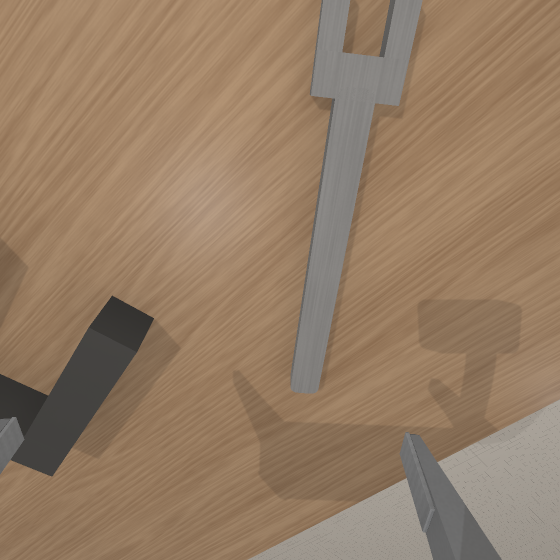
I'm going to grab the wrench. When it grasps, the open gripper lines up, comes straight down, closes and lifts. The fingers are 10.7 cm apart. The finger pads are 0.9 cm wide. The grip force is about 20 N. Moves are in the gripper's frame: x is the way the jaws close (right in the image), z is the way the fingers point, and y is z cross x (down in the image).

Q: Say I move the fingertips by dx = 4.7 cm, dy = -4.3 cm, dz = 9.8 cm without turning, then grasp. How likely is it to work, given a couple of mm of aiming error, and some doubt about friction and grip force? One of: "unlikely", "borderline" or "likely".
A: borderline

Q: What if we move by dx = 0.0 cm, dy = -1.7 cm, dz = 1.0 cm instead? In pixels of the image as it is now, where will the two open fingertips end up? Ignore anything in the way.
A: [24, 358] and [404, 373]

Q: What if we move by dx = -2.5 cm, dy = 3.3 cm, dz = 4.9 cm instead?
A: [49, 389] and [301, 399]

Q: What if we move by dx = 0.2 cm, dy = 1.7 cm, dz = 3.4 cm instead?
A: [91, 388] and [376, 400]

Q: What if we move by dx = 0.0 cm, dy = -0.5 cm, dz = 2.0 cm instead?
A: [54, 367] and [390, 380]

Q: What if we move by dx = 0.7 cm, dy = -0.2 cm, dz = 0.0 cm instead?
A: [44, 422] and [429, 437]

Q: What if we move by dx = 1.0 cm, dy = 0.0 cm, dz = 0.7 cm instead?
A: [67, 410] and [428, 425]

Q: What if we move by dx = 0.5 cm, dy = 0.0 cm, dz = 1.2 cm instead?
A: [60, 398] and [409, 411]

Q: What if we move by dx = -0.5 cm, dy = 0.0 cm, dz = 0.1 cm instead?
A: [5, 423] and [383, 437]
